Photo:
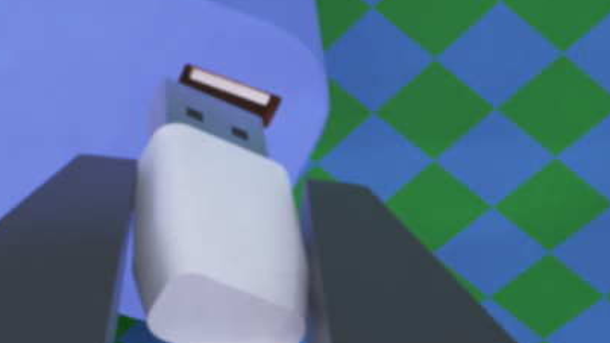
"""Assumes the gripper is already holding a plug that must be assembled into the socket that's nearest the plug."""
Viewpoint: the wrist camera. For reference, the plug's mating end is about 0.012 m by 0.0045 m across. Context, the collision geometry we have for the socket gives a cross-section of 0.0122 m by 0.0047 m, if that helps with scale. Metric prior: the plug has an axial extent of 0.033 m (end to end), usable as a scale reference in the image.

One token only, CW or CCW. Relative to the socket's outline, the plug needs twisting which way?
CCW
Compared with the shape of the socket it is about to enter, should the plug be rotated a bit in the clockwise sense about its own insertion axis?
No
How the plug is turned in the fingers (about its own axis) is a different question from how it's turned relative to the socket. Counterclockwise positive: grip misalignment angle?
-22°
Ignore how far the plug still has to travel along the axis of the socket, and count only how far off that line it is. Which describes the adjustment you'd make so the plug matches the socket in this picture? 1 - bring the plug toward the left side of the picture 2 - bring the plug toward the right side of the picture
2
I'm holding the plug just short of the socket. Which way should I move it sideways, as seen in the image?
Right.
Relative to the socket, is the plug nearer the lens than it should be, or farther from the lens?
Nearer
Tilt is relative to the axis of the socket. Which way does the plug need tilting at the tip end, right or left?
Right
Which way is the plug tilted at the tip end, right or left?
Left
